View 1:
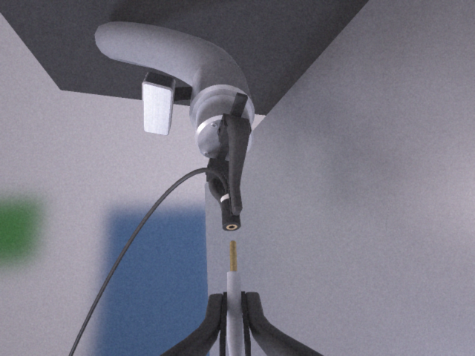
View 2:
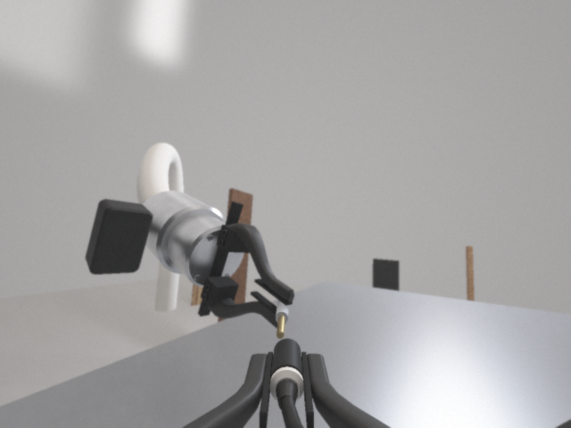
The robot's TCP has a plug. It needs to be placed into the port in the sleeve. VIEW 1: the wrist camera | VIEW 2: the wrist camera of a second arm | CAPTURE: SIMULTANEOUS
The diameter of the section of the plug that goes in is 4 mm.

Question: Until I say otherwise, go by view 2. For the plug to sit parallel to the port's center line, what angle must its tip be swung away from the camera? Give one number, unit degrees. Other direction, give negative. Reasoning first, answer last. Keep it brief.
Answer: Tip at [280, 335]
30 mm back along its center line: [282, 308]
If it were straight, that would be at [281, 311]
The difference has a component of 2.8 px nearer to the camera
At about 1.6 px/mm, that's 2.8 / 1.6 = 1.7 mm
Its rear end leans asin(1.7 / 30) = 3° that way, so its tip points further from the camera
Answer: -3

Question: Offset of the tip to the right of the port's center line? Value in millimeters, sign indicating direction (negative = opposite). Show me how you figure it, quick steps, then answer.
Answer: Tip at [280, 335], port at [287, 351]
Gap along the axis ≈ 11.5 mm
Pushed straight in, it lands at [279, 348]
Its miss has a component of 8.0 px to the left
Scale that way ≈ 2.2 px/mm
Offset = 8.0 / 2.2 = 3.6 mm
Answer: -3.6

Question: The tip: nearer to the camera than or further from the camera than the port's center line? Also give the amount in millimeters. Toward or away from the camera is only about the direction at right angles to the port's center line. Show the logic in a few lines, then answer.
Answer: View 2: tip at [280, 335], port at [287, 351]
View 1: tip at [232, 241], port at [231, 227]
Let g be the gap along the axis, d the offset away from view 2's camera, and s the offset to the right in view 2
s ≈ -3.6 mm
In view 2 it looks 6.9 mm out along the axis: 0.5 g - 0.87 d - 0.02 s = 6.9
In view 1 it looks 8.5 mm out along the axis: 0.89 g + 0.13 d + 0.43 s = 8.5
Solving: g = 11.5 mm, d = -1.3 mm
Answer: Nearer, 1.3 mm

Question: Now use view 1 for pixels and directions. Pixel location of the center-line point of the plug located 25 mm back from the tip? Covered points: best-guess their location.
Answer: [233, 287]

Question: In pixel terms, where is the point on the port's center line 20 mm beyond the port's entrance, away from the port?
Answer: [234, 257]

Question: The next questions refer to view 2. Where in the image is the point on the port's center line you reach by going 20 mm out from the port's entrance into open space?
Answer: [287, 330]

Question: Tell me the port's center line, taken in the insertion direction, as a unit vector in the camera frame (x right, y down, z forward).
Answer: [0.00, 0.00, -1.00]

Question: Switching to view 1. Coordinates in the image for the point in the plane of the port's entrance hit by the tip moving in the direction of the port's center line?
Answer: [231, 224]

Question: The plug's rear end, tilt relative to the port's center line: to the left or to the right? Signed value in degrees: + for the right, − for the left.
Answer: -4

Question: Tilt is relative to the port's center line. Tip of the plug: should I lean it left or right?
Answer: Left.
